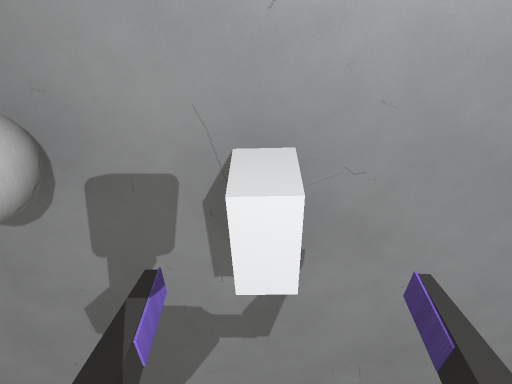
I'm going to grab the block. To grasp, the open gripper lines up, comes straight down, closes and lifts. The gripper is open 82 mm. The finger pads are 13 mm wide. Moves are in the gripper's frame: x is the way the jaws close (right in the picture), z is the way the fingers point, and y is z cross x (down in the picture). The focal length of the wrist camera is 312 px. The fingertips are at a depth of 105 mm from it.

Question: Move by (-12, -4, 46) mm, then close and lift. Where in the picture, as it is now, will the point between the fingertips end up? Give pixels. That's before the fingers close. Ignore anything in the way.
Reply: (254, 191)

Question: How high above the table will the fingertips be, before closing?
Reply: 18 mm

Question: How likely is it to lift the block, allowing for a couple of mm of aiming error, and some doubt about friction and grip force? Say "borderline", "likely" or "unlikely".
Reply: likely
